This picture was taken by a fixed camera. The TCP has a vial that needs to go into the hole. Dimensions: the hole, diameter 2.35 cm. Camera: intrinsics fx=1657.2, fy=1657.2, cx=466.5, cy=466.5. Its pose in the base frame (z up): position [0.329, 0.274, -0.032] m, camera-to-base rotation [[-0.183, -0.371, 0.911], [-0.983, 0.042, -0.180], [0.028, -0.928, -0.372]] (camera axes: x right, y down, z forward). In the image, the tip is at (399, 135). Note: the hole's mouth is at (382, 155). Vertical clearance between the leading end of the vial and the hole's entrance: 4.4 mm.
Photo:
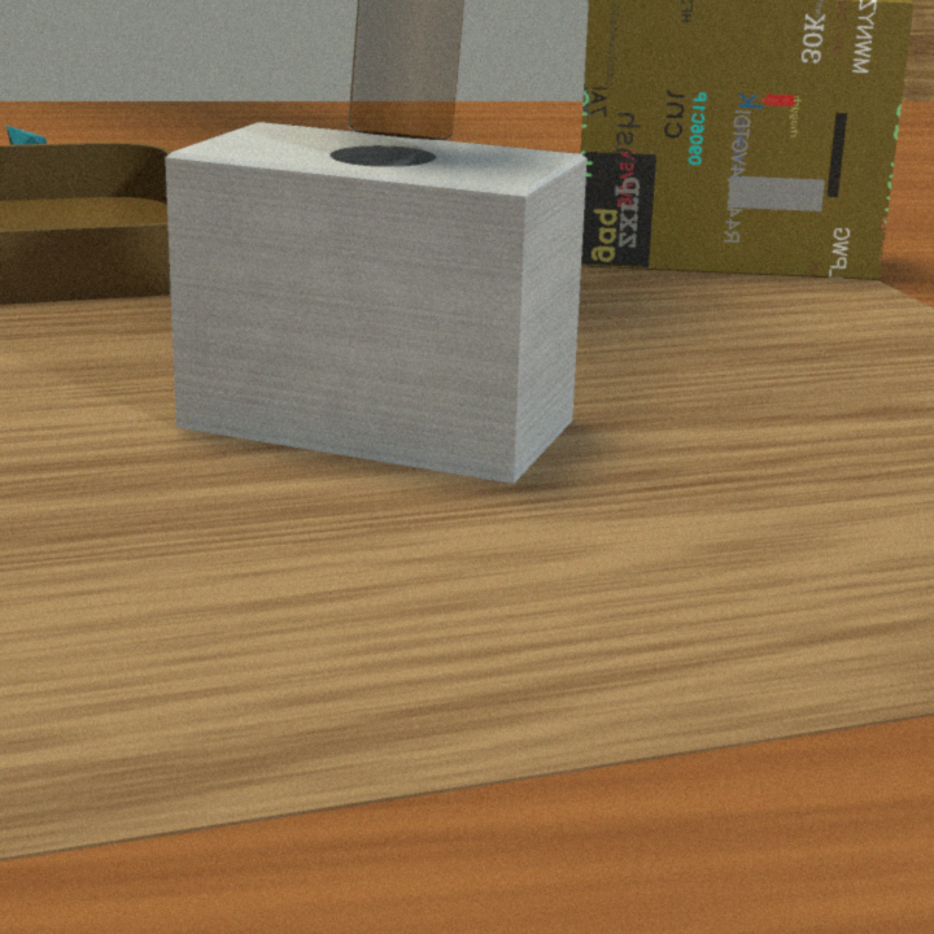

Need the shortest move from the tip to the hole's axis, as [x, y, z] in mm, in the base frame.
[-0.1, 3.7, 0.0]

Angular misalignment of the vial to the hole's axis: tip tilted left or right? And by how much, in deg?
left, 4°

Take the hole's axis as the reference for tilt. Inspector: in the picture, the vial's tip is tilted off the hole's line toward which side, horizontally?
Left

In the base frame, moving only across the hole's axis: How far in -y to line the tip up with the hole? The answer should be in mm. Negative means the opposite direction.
-3.7

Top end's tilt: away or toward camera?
away

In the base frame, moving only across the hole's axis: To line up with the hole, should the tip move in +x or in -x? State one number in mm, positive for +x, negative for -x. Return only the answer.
-0.1

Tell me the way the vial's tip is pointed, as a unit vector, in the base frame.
[-0.13, 0.09, -0.99]
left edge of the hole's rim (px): (329, 154)
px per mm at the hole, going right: 4.6
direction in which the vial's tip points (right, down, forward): [-0.09, 0.97, 0.23]
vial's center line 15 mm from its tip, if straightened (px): (400, 65)
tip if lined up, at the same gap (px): (383, 135)
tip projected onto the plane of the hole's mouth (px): (399, 155)
